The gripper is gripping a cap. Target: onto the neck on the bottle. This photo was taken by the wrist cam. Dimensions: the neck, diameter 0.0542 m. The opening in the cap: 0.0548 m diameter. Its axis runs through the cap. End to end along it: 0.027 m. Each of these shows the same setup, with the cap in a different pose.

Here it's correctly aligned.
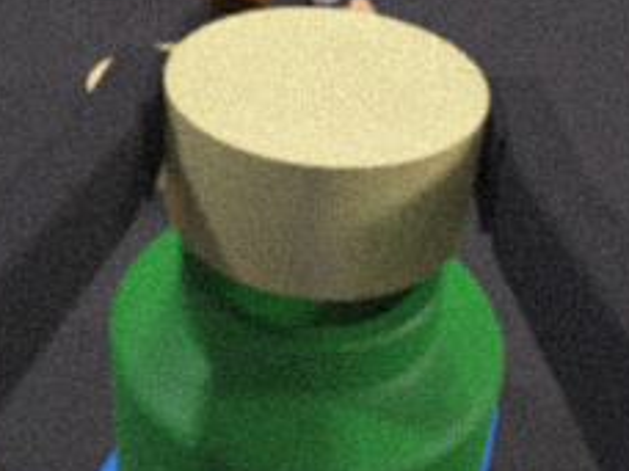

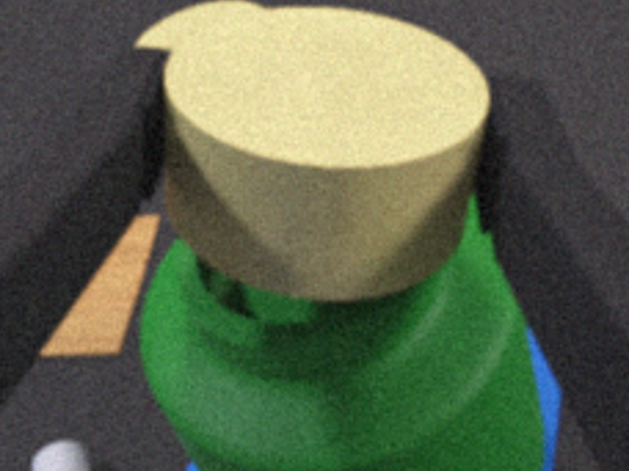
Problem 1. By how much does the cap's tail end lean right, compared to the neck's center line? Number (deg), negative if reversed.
19

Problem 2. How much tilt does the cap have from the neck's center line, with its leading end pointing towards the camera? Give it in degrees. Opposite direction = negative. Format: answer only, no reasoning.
4

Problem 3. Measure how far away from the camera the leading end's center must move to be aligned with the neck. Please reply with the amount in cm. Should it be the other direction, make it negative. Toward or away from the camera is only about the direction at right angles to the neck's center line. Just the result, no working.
0.21

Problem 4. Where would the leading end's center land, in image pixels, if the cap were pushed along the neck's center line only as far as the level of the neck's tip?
(326, 230)

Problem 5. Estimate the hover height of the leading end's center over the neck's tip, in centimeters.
0.97 cm

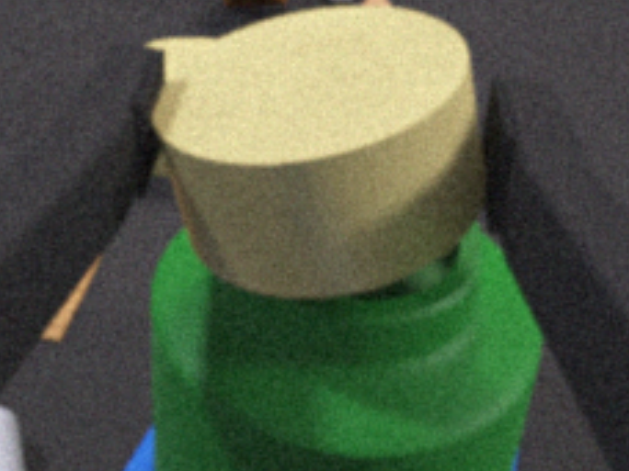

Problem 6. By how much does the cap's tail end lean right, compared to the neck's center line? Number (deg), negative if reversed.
-15

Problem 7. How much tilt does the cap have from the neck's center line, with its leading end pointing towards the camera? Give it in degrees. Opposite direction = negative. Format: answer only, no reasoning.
0

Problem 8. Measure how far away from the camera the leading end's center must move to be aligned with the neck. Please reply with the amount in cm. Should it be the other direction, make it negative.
0.54

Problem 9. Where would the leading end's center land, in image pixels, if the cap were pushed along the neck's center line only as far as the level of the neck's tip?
(328, 239)

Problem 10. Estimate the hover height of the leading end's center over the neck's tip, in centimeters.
1.04 cm

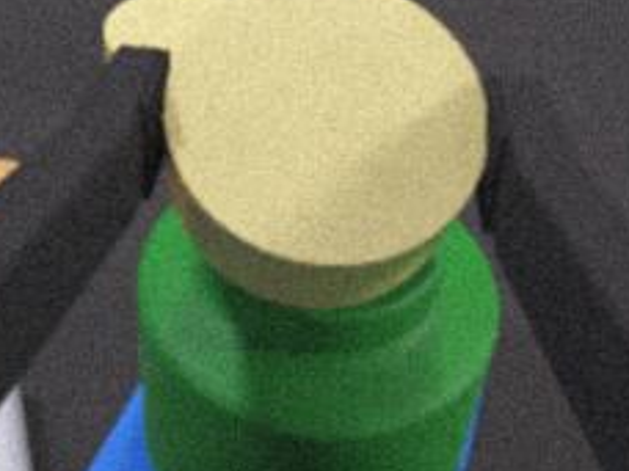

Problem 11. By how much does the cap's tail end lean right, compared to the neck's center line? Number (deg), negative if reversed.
4

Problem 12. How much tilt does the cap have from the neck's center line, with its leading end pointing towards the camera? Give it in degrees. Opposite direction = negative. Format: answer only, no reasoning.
-25

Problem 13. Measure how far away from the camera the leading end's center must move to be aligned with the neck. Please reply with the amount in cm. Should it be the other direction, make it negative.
0.32

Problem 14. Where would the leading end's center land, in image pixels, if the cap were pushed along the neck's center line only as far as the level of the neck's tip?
(304, 226)

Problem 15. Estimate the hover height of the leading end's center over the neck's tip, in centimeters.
1.69 cm
